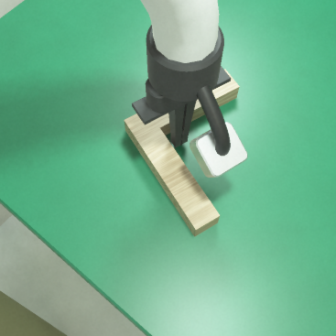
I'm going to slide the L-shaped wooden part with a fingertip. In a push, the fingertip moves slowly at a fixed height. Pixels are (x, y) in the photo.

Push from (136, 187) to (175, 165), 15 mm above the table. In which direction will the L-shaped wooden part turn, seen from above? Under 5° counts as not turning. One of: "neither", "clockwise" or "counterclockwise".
counterclockwise
